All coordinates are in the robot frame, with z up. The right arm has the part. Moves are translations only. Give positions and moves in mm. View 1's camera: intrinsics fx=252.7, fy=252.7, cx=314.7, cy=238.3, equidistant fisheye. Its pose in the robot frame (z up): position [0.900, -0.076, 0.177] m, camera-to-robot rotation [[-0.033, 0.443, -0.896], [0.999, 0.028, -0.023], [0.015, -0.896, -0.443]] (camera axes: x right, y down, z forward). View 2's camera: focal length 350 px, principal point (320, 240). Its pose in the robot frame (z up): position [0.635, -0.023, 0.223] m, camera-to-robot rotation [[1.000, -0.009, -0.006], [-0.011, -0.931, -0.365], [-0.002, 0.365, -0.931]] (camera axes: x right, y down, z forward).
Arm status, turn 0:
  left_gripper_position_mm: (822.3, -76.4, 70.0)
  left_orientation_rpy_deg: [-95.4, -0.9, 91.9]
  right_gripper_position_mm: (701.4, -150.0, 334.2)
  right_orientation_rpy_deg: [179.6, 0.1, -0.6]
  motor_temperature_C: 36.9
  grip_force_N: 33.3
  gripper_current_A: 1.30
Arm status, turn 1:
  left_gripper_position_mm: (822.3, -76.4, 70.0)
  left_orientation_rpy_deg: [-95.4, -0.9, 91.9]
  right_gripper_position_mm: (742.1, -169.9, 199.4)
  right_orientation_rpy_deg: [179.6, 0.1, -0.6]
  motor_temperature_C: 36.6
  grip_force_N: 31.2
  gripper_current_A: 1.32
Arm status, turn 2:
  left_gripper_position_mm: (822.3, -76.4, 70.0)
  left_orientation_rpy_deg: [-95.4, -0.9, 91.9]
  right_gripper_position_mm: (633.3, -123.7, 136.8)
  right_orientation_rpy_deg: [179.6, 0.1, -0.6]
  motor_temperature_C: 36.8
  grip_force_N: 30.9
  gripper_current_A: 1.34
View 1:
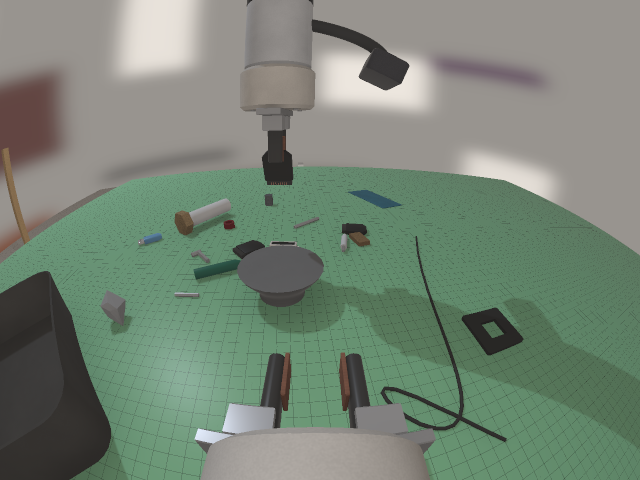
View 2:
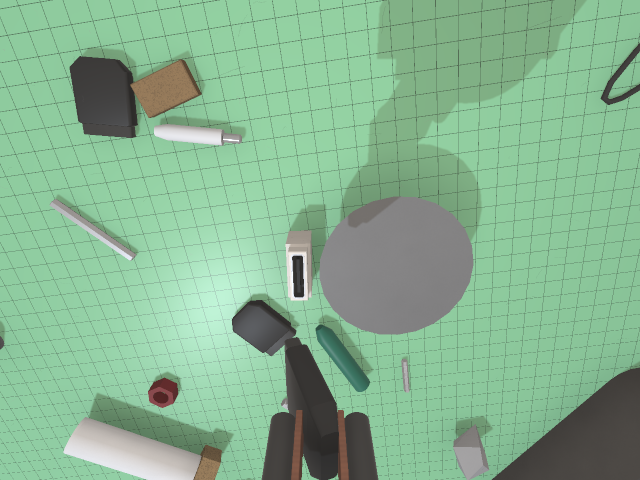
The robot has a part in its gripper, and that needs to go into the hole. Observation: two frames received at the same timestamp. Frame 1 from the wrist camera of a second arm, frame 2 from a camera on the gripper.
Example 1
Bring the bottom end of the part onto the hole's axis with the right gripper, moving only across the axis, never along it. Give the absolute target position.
(631.0, -122.5, 136.8)

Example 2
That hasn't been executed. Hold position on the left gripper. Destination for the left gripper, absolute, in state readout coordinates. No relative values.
(822.3, -76.4, 70.0)
